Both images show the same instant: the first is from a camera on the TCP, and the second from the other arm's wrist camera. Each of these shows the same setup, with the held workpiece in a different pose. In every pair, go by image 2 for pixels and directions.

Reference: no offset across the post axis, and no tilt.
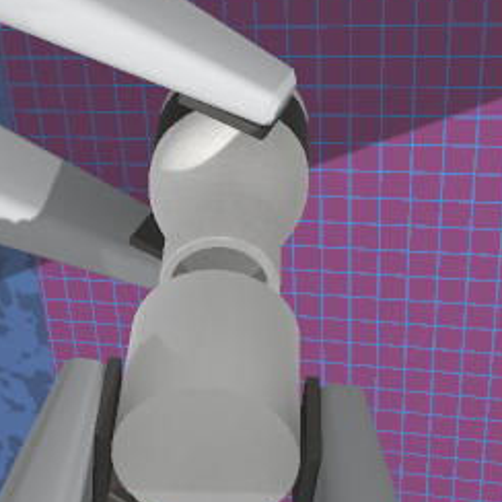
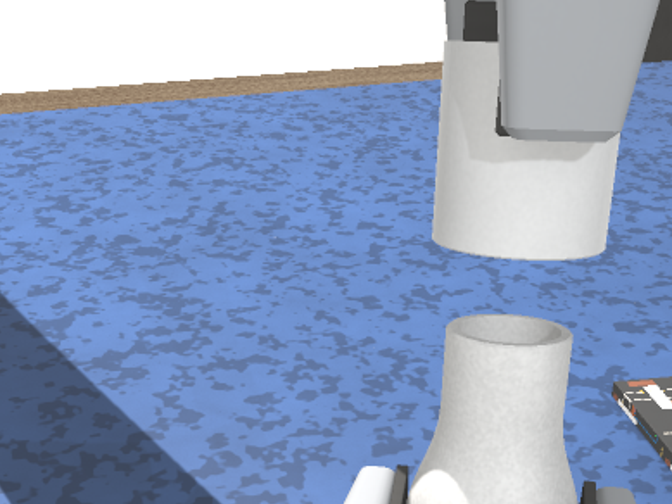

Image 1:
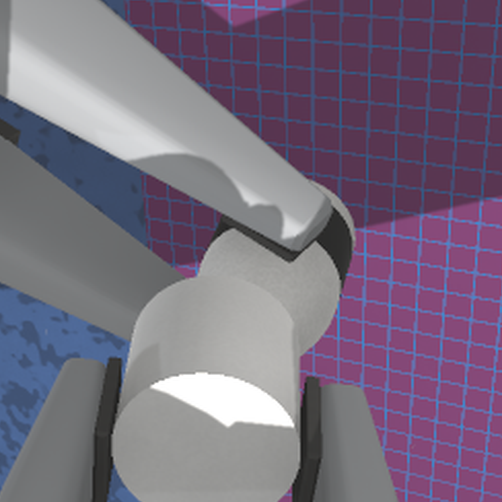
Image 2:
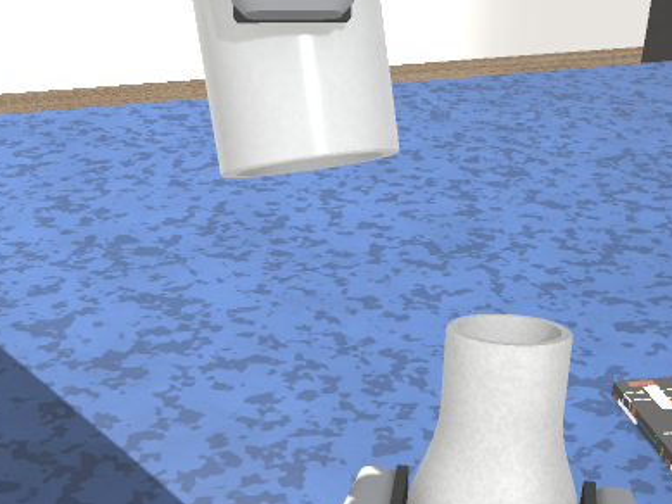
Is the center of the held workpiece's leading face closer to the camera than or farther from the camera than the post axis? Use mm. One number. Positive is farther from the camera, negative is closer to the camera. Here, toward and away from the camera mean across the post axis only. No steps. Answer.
-4.0
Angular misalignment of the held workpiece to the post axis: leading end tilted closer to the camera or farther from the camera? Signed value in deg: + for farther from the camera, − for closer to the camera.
-9
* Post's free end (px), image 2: (509, 329)
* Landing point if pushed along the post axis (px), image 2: (308, 325)

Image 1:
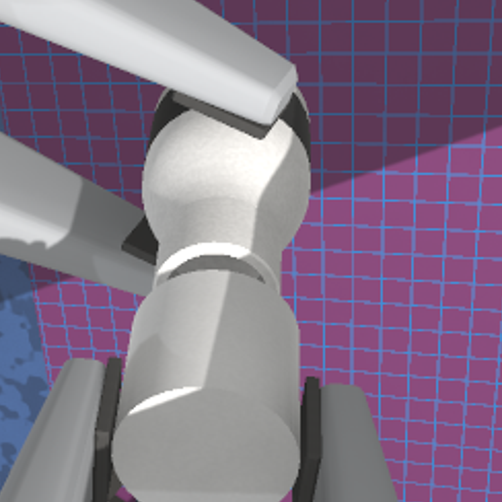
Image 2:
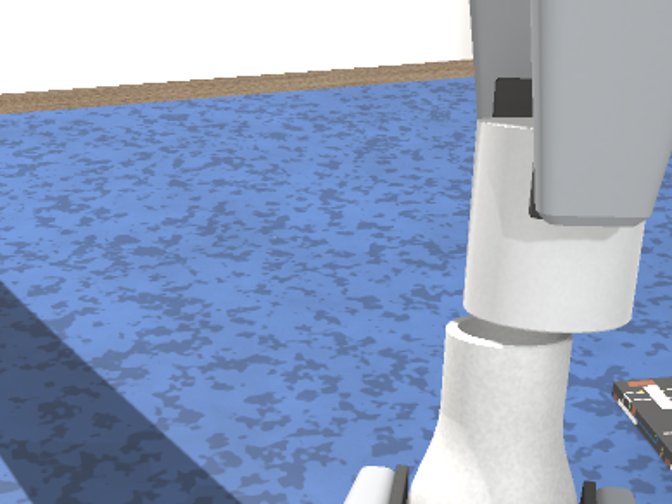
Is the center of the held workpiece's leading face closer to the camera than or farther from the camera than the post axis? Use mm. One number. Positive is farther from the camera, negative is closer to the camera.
2.0
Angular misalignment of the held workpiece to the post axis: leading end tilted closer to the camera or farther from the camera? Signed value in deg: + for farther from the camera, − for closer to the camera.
0
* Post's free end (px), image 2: (509, 329)
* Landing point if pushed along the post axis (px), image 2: (544, 328)

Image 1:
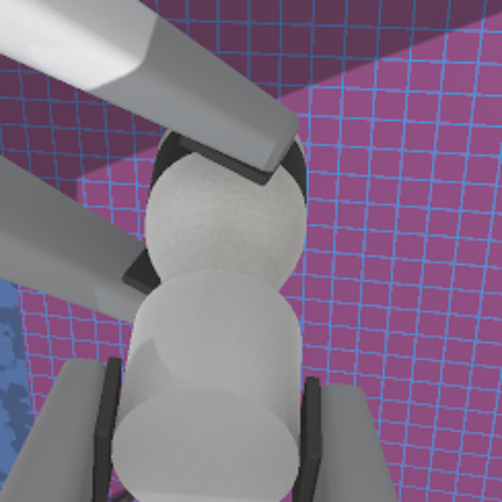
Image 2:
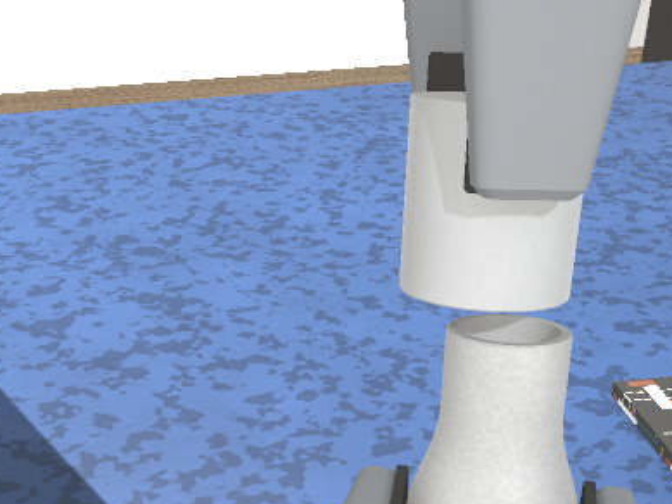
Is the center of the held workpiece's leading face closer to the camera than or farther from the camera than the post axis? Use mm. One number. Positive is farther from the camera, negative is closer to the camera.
-1.3
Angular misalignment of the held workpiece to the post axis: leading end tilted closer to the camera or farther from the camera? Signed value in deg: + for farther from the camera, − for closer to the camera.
0
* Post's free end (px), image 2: (509, 329)
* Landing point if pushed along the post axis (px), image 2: (480, 329)
